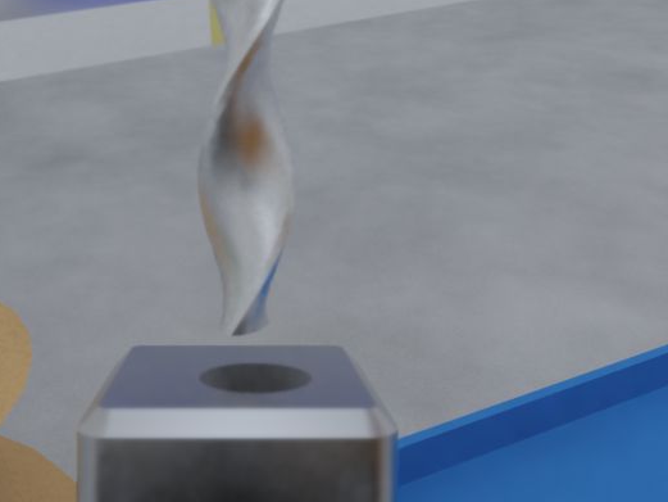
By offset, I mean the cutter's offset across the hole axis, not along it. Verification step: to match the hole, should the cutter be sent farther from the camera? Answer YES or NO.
NO
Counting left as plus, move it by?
-1.3 mm
